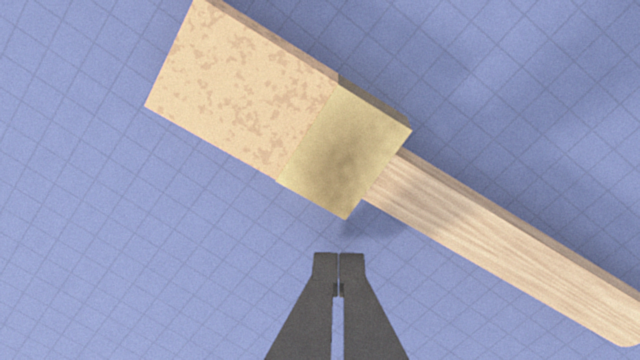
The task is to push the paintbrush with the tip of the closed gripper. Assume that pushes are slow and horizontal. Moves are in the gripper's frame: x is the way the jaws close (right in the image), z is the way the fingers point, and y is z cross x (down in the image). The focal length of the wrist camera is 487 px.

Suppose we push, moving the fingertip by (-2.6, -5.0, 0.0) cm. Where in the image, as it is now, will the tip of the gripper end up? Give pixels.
(257, 126)

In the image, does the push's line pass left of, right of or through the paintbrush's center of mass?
Left of it

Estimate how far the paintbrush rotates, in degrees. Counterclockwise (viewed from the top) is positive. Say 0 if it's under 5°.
-9
